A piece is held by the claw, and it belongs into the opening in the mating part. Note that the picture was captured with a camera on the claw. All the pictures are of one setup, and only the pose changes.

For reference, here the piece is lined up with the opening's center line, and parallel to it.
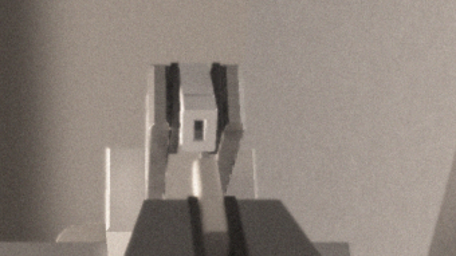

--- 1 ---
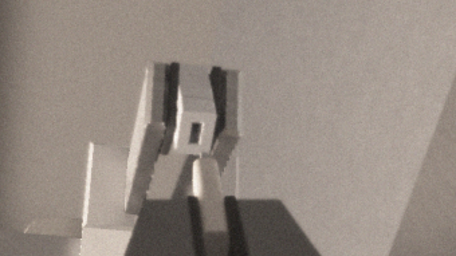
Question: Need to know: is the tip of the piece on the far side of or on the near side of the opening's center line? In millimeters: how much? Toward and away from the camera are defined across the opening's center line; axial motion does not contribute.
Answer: 1 mm to the far side
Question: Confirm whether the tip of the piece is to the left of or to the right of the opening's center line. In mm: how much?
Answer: 1 mm right
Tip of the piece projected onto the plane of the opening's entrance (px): [200, 137]
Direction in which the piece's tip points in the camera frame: [0.00, -0.56, 0.83]

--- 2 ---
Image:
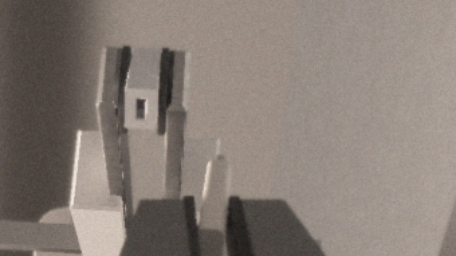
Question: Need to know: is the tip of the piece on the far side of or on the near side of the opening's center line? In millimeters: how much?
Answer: 1 mm to the near side
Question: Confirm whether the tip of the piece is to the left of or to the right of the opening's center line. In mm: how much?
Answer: 17 mm right
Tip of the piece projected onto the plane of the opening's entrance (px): [218, 110]
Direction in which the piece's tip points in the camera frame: [0.16, -0.53, 0.84]

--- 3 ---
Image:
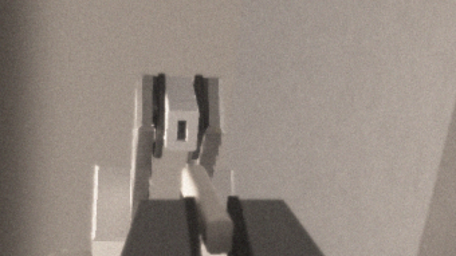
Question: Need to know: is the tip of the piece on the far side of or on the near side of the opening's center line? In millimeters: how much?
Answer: 3 mm to the near side
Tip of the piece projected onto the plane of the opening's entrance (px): [181, 119]
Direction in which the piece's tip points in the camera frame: [-0.12, -0.42, 0.90]

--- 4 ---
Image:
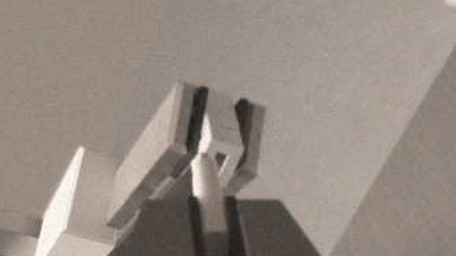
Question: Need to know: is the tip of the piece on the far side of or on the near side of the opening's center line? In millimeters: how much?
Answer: 2 mm to the near side
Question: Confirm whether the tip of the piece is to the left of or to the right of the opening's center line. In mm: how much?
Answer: 3 mm left
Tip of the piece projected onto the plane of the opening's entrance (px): [202, 156]
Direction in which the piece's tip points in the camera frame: [0.00, -0.56, 0.83]

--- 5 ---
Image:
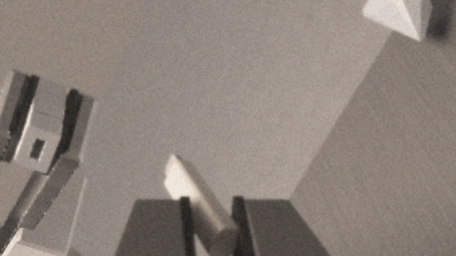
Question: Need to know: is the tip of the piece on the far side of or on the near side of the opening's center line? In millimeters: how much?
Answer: 5 mm to the near side
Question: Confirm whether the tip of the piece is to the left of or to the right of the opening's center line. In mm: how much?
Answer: 27 mm right
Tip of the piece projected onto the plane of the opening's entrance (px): [169, 138]
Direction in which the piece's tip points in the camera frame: [-0.29, -0.52, 0.80]

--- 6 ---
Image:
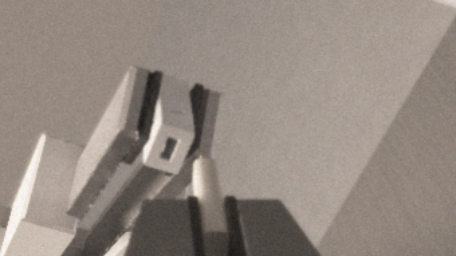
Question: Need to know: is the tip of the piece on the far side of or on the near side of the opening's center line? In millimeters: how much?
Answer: 3 mm to the far side
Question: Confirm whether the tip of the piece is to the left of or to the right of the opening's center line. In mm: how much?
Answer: 7 mm right
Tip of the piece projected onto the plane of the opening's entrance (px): [203, 158]
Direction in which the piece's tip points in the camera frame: [0.00, -0.56, 0.83]

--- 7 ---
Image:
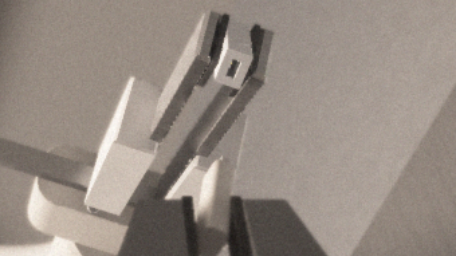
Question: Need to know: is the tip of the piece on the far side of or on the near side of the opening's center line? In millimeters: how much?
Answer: 6 mm to the near side
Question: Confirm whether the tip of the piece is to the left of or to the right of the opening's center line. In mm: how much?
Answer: 4 mm left
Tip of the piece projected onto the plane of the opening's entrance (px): [217, 49]
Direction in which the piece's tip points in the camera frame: [0.16, -0.51, 0.84]
